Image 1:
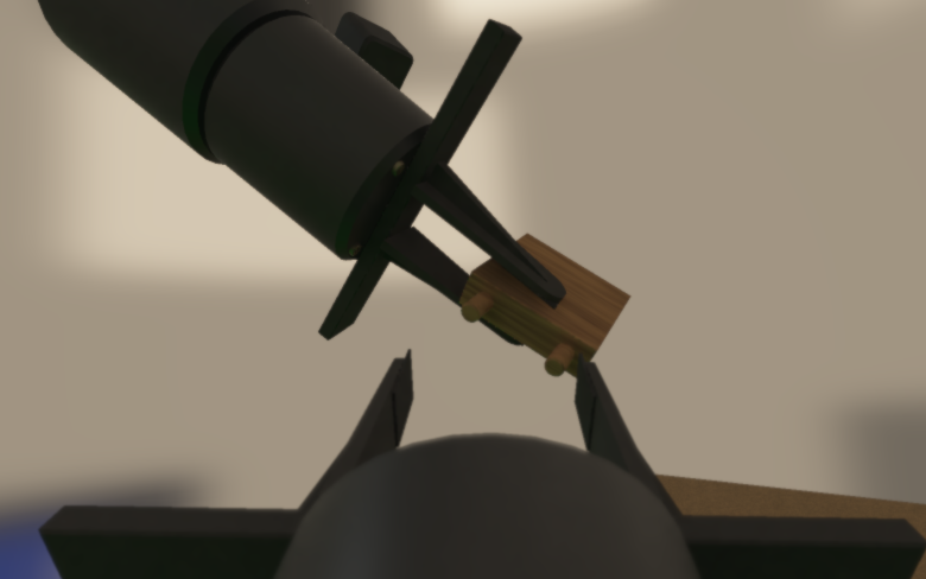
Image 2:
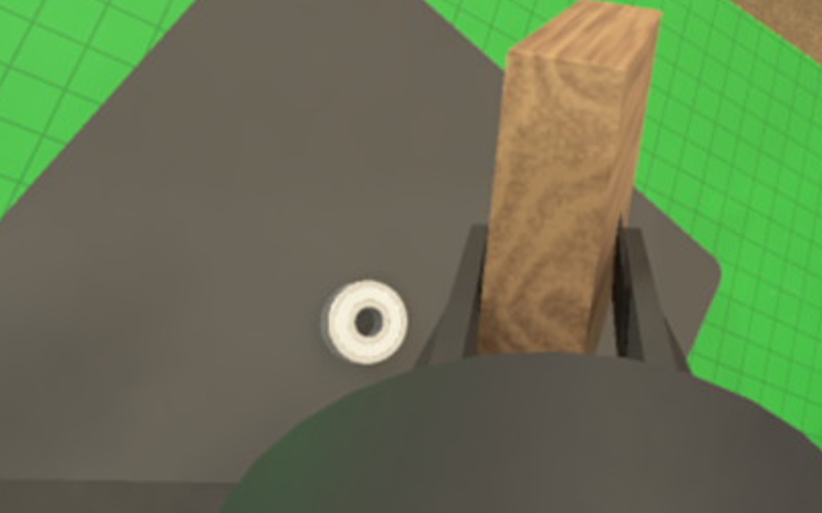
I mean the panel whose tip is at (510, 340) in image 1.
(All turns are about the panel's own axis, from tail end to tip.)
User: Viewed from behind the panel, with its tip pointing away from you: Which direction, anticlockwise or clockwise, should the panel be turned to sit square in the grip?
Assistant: Anticlockwise
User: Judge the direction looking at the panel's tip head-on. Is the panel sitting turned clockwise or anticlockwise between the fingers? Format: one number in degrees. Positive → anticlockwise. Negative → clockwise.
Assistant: 11
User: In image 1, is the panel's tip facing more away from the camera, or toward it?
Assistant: Toward
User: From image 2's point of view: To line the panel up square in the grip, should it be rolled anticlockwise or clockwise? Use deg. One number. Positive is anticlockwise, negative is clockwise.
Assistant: 11
